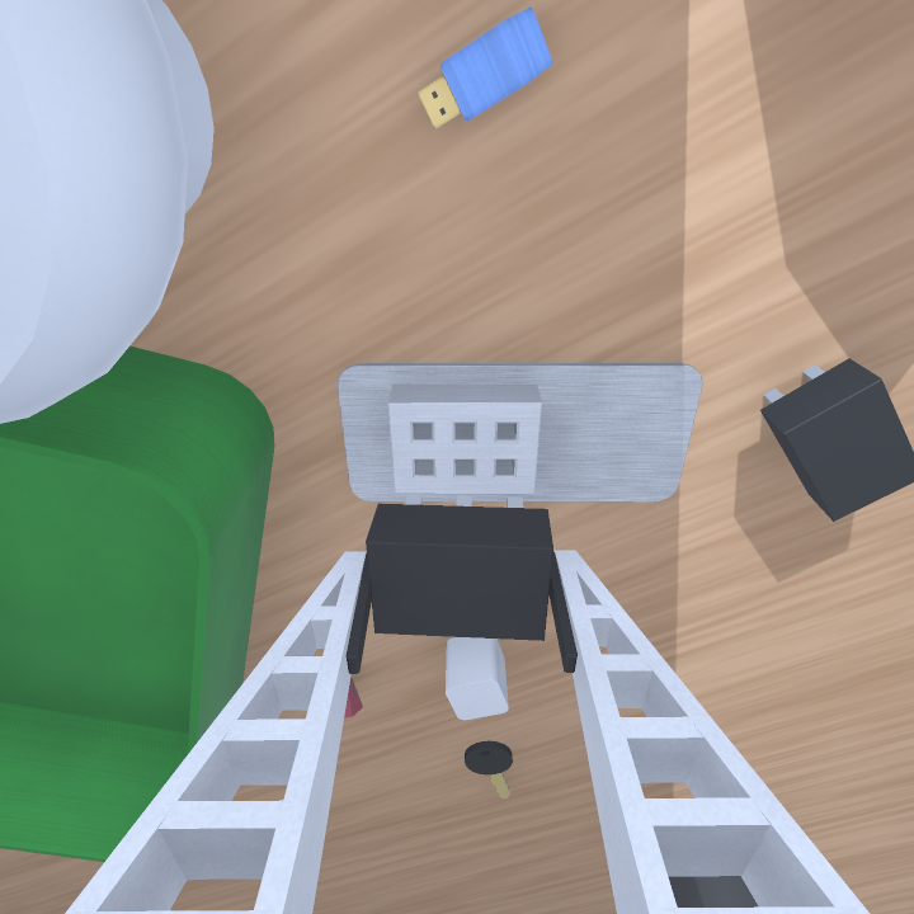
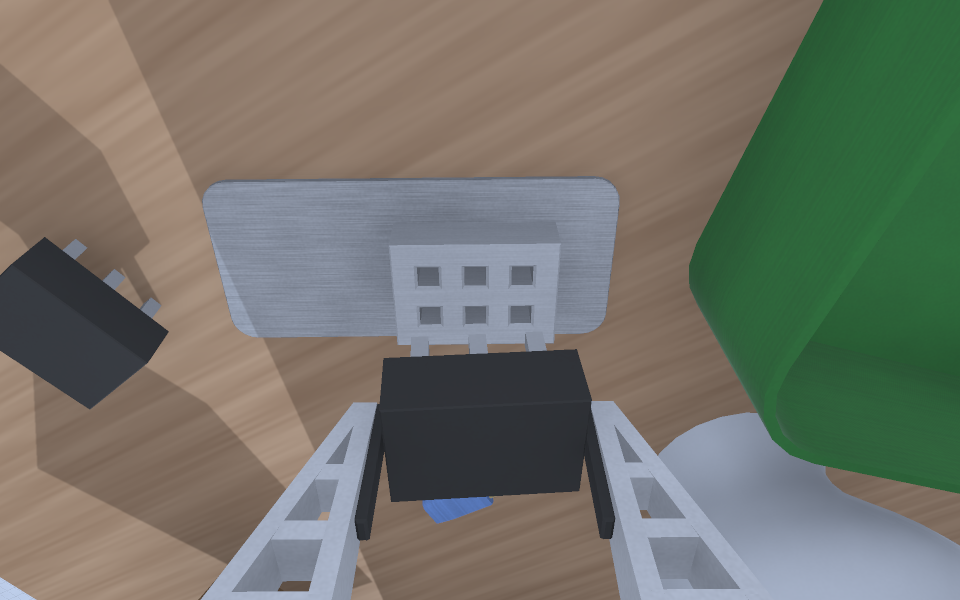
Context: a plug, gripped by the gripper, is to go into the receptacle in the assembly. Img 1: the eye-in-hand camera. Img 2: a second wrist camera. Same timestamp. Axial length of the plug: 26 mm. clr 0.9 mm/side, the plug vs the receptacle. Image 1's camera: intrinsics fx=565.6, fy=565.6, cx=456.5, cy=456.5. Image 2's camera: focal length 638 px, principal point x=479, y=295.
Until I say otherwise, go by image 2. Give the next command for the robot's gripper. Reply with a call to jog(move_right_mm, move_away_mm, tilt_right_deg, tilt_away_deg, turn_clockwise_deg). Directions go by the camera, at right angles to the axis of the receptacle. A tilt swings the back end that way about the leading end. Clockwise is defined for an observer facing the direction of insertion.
jog(-0.1, 2.5, -3, -3, 0)
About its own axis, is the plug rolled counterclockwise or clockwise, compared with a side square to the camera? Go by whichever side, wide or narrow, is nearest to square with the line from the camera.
Clockwise
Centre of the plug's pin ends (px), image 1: x=464, y=522
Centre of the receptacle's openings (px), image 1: x=464, y=451
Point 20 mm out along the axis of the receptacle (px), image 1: x=465, y=490
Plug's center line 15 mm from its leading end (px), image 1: x=461, y=560
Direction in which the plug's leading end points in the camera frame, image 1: [0.06, -0.48, 0.88]
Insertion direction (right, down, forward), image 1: [0.01, -0.52, 0.86]
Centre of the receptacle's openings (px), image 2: x=475, y=297
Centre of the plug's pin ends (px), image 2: x=477, y=362
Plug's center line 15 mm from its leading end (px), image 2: x=482, y=412
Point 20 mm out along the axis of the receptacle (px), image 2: x=476, y=343
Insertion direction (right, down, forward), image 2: [-0.02, -0.54, 0.84]
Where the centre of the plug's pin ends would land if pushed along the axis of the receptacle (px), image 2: x=475, y=289
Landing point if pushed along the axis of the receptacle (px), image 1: x=464, y=458
